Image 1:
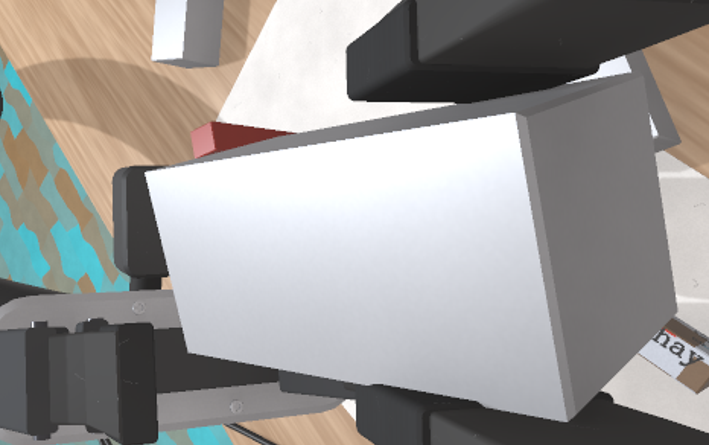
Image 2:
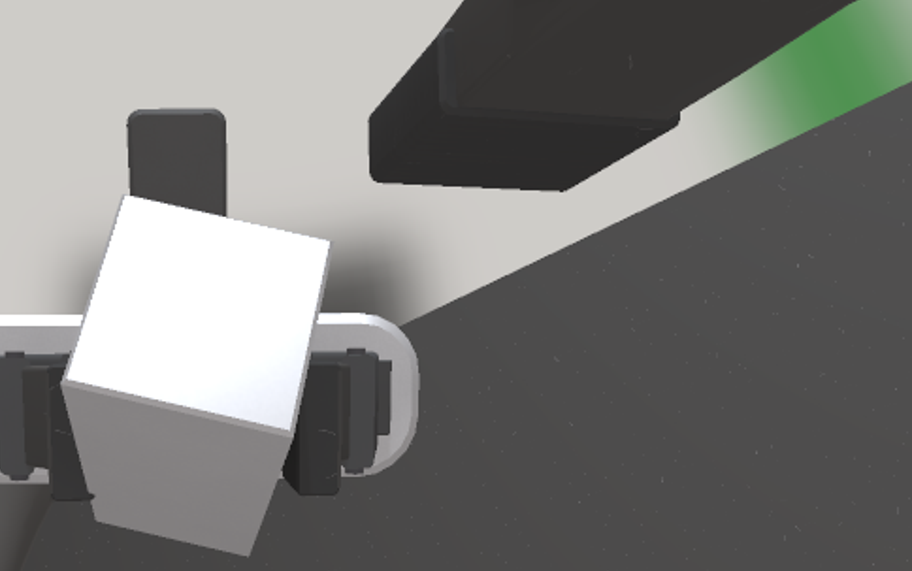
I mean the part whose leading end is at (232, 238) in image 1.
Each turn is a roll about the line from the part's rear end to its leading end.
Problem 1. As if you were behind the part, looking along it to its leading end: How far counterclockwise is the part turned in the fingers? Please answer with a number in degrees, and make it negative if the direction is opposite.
+15.0
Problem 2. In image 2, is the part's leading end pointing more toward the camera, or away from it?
toward
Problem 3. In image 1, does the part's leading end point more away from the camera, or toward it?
away
